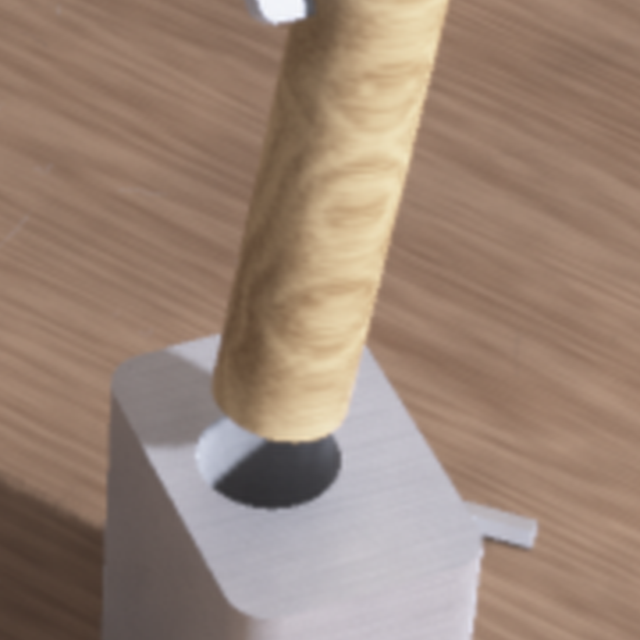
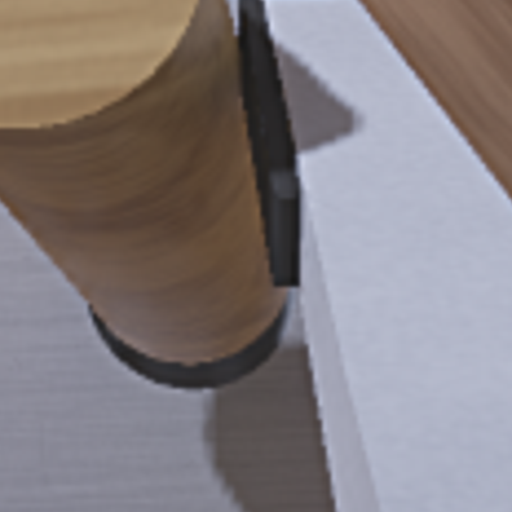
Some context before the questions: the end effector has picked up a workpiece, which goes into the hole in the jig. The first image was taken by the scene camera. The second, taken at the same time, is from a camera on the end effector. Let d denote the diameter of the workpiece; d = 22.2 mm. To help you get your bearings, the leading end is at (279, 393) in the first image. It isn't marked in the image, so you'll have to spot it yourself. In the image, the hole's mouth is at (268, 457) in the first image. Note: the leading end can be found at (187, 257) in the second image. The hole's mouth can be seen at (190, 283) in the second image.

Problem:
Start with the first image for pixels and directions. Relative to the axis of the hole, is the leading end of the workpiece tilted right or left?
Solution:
Left

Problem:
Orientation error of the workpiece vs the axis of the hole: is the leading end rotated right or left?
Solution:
Left

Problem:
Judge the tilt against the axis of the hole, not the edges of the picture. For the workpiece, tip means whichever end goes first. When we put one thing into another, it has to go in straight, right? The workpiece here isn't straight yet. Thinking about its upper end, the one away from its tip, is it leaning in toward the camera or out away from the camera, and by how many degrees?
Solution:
Out away from the camera, 3 degrees.

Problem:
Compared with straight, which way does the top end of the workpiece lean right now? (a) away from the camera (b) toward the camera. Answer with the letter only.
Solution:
a

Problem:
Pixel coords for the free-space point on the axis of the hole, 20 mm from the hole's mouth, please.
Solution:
(275, 366)

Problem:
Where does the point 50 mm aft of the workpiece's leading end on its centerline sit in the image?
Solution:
(336, 150)

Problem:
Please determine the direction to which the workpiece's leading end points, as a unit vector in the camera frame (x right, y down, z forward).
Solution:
[-0.17, 0.79, 0.59]

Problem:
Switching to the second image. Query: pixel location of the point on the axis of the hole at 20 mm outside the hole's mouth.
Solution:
(198, 252)

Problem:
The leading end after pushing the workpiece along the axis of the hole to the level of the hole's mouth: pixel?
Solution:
(182, 279)

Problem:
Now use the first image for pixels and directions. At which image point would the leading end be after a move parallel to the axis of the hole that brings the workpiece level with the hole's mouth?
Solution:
(275, 457)
